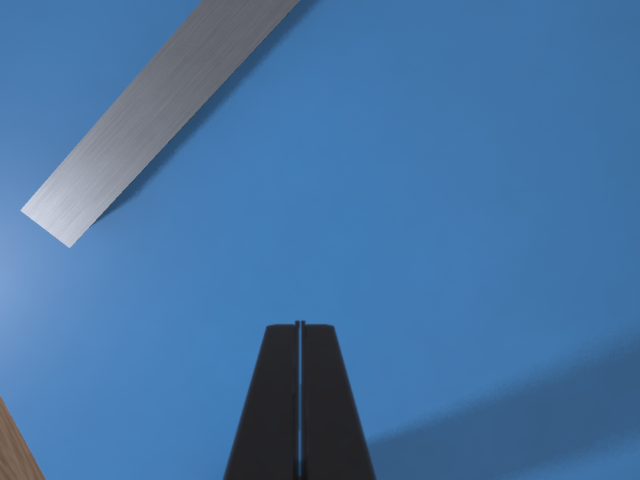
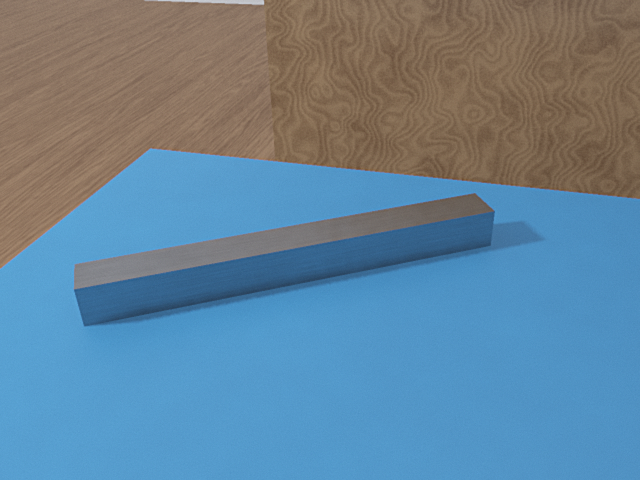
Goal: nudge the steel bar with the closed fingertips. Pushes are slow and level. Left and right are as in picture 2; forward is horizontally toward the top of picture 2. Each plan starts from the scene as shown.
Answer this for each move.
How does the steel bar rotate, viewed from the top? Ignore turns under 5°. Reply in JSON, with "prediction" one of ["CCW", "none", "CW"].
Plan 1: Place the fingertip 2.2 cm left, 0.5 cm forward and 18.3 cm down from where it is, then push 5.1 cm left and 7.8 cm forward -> {"prediction": "CW"}
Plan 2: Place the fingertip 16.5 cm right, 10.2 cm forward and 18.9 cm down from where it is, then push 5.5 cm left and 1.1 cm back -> {"prediction": "none"}
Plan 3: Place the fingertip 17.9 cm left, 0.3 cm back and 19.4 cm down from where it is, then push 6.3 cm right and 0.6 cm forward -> {"prediction": "none"}
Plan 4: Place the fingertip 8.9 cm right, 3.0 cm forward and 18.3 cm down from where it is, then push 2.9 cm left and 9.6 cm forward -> {"prediction": "CCW"}
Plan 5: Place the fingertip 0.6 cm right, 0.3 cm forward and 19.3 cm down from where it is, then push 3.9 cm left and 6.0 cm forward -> {"prediction": "CW"}
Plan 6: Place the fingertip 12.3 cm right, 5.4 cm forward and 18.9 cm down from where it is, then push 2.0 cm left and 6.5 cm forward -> {"prediction": "CCW"}
